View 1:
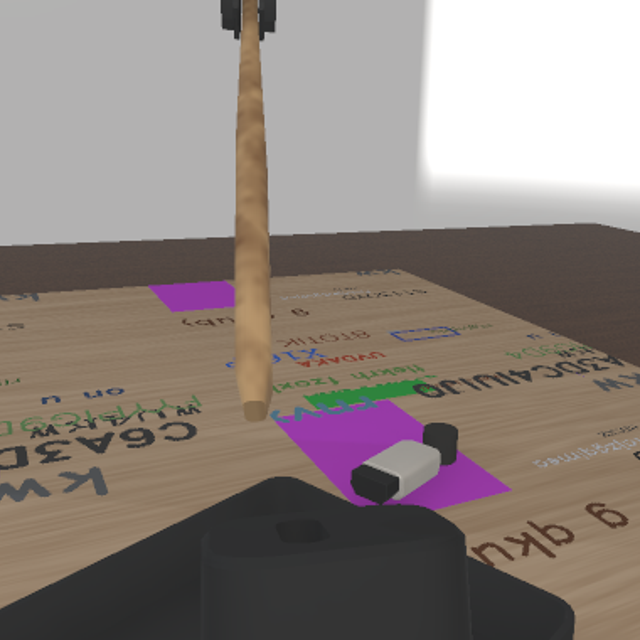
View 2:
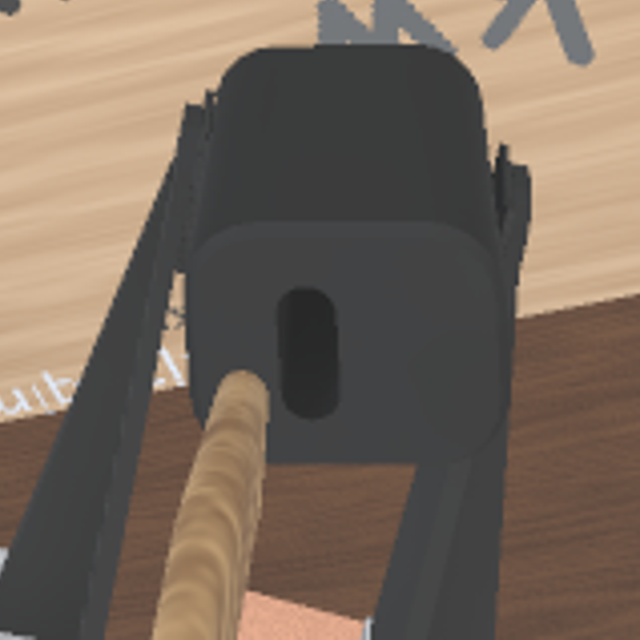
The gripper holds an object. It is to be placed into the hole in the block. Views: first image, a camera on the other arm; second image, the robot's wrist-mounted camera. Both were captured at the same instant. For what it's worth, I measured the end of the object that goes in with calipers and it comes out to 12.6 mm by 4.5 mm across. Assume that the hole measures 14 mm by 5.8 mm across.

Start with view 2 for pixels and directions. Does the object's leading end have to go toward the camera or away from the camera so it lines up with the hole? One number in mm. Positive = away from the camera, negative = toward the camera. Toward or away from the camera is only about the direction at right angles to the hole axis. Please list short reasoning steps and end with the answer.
View 2: leading end at [241, 439], hole at [308, 353]
View 1: leading end at [254, 411], hole at [301, 530]
Let g be the gap along the axis, d the offset away from view 2's camera, and s the offset to the right in view 2
s ≈ -5.6 mm
In view 2 it looks 7.3 mm out along the axis: 0.57 g + 0.82 d + 0.02 s = 7.3
In view 1 it looks 14.5 mm out along the axis: 0.98 g - 0.2 d = 14.5
Solving: g = 14.6 mm, d = -1.1 mm
Answer: 1.1
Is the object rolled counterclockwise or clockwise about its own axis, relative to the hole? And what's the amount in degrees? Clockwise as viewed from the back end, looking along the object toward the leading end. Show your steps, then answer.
Across its leading end, its midline runs from [226, 437] to [256, 440]
Matched to the hole, that would run from [226, 439] to [256, 438]
So it's rolled about 7° clockwise
Answer: clockwise, 7°
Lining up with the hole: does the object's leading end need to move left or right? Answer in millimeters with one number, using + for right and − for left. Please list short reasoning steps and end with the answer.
Leading end at [241, 439], hole at [308, 353]
Gap along the axis ≈ 14.5 mm
Pushed straight in, it lands at [252, 337]
Its miss has a component of 57.6 px left
Scale that way ≈ 10.34 px/mm
Offset = 57.6 / 10.34 = 5.6 mm
Answer: 5.6
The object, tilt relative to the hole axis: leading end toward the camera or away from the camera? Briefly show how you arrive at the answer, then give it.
If it were straight, the object would be seen about 37° from end-on
It's seen about 13° from end-on
Its back end leans 37 - 13 = 24° toward the camera, so its leading end points away from the camera
Answer: away
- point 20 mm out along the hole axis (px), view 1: [297, 365]
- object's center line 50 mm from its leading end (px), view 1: [251, 119]
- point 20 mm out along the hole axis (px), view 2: [300, 500]
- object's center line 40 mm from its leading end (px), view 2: [205, 589]
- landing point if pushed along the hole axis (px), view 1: [256, 532]
